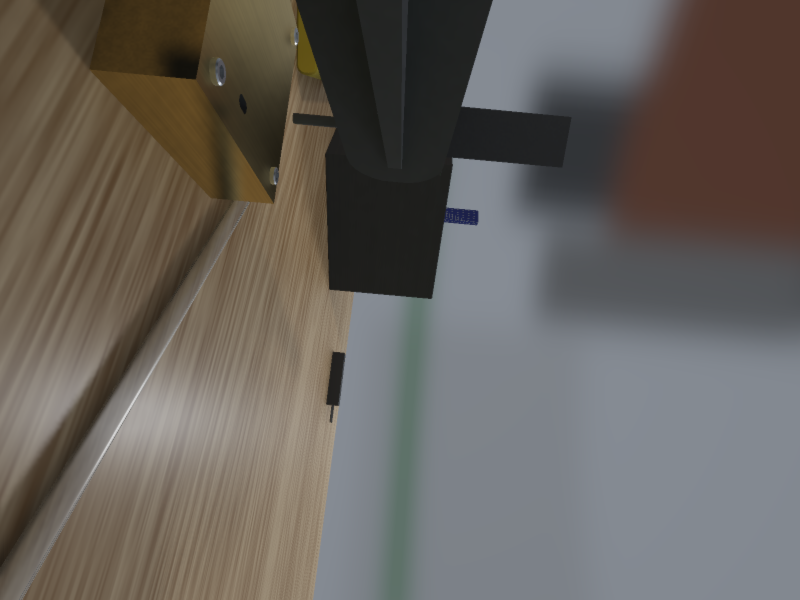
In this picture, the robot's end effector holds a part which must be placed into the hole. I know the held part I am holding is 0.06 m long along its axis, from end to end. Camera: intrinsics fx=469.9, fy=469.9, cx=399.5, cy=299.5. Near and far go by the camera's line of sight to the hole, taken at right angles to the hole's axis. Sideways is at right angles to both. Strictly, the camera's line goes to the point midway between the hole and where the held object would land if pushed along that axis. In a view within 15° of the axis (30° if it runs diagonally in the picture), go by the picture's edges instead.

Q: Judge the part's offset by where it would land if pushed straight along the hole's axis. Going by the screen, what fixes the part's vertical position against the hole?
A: Bring it higher
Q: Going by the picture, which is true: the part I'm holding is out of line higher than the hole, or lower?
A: lower
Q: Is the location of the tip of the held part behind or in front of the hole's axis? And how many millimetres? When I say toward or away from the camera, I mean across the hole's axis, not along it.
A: 9.7 mm behind
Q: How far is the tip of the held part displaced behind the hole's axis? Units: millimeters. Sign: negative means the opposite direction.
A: 9.7
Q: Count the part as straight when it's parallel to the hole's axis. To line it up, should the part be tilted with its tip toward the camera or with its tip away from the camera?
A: Tilt it 2° with its tip away from the camera.
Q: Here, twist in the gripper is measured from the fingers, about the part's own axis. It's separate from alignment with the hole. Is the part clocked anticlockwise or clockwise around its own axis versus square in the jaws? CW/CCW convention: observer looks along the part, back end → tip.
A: Anticlockwise
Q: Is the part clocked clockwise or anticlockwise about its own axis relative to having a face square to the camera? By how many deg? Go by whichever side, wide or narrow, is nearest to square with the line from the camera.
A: 2° clockwise
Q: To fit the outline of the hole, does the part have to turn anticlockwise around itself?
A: No
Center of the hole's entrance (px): [243, 104]
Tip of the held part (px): [294, 118]
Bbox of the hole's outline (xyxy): [239, 93, 246, 114]
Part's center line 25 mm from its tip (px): [405, 128]
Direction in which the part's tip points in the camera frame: [-1.00, -0.08, -0.05]
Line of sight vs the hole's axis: 71°
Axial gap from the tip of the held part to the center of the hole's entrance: 8.2 mm
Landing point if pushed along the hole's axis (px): [257, 115]
